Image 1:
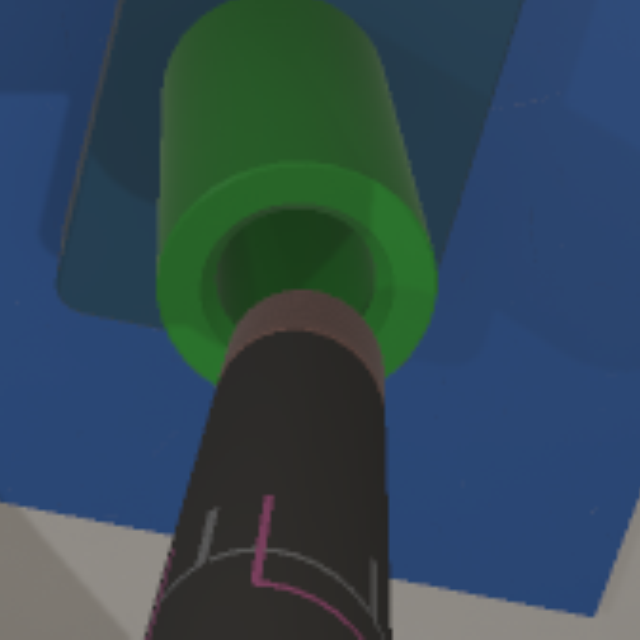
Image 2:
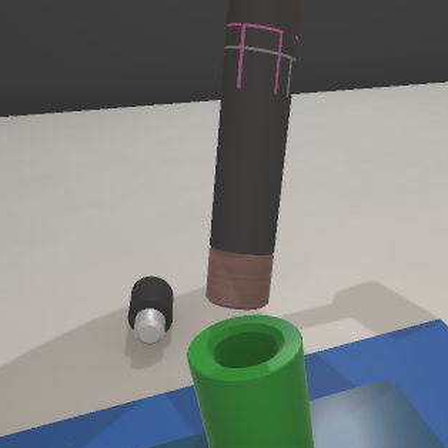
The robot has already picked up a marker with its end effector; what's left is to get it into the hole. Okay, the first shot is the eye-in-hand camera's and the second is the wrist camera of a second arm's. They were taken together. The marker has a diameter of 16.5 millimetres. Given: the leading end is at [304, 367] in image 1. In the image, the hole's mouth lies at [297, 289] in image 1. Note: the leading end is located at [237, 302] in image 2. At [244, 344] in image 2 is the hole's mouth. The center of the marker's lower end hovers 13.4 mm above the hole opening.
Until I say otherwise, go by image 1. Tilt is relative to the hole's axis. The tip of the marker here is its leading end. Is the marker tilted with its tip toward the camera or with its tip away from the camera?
It's tilted 19° with its tip away from the camera.
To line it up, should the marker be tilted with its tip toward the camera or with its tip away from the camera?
Tilt it 19° with its tip toward the camera.
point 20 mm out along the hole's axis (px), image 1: [311, 409]
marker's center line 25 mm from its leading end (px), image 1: [292, 463]
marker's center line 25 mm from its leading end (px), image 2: [246, 206]
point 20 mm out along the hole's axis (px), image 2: [233, 280]
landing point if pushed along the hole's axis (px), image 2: [244, 344]
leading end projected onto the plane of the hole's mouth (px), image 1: [295, 289]
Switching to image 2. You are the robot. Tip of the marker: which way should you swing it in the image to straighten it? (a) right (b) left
a
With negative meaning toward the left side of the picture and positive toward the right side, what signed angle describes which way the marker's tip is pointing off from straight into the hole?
-15°
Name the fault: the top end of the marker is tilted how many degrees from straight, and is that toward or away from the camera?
14 degrees away from the camera
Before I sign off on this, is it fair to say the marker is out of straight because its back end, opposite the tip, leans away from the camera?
Yes
